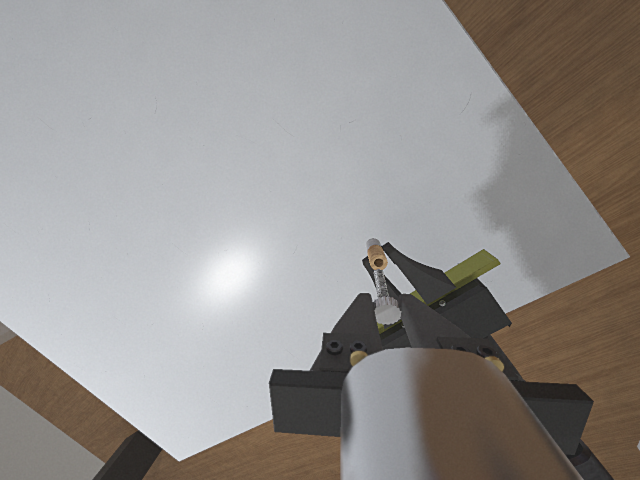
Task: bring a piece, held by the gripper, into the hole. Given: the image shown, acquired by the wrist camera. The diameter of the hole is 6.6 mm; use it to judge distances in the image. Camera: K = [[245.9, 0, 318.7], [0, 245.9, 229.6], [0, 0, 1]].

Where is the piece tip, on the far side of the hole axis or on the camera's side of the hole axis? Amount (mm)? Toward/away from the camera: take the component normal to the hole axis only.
5.7 mm to the camera's side

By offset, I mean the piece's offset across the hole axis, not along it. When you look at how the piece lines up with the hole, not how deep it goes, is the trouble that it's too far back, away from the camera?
No
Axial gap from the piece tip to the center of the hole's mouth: 24.7 mm
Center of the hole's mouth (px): [378, 262]
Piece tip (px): [378, 272]

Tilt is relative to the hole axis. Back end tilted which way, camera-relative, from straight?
Away from the camera.

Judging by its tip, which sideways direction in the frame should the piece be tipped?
Left
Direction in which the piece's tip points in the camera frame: [0.08, -0.50, 0.86]
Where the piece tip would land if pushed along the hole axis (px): [373, 256]
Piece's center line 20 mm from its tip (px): [383, 296]
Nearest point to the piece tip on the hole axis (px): [384, 279]
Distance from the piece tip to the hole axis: 6.0 mm
